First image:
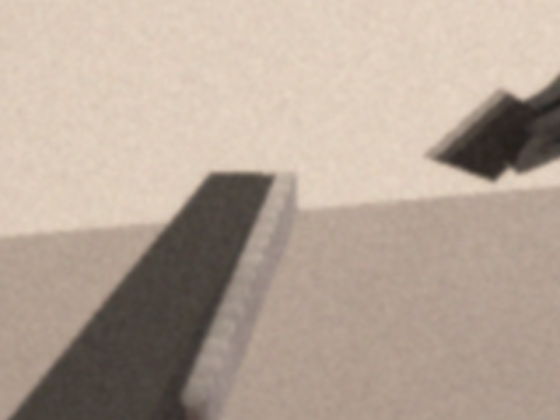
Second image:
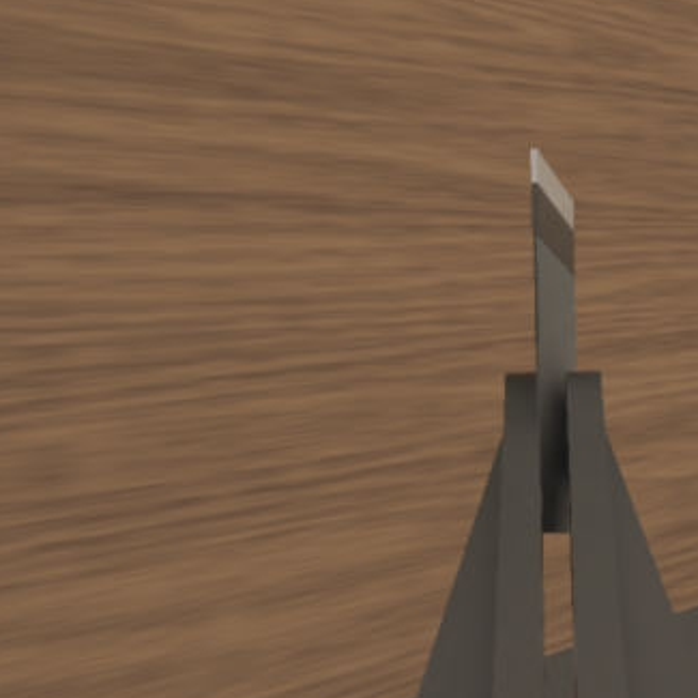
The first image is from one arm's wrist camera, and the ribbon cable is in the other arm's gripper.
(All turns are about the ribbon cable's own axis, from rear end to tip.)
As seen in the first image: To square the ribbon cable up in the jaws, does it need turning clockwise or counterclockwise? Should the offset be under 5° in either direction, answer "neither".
Counterclockwise
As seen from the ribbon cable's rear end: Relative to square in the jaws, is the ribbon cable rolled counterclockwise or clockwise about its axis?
Counterclockwise
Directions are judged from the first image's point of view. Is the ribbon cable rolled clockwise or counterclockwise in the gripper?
Clockwise
